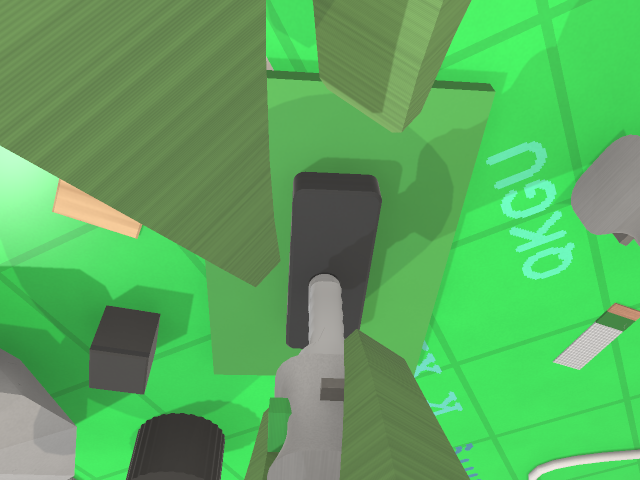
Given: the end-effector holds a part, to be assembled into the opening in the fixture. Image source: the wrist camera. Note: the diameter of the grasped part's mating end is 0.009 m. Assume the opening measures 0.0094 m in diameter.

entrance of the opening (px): [324, 284]
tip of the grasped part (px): [324, 286]
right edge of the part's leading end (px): [339, 285]
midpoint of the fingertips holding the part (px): [331, 382]
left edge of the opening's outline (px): [307, 285]
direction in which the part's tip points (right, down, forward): [-0.02, -0.53, 0.85]
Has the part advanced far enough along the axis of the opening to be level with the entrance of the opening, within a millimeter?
yes
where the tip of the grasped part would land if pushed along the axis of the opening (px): [324, 284]
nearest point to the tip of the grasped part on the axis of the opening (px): [324, 286]
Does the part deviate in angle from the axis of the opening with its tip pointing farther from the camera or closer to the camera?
farther
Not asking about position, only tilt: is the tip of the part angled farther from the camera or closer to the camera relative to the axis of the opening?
farther
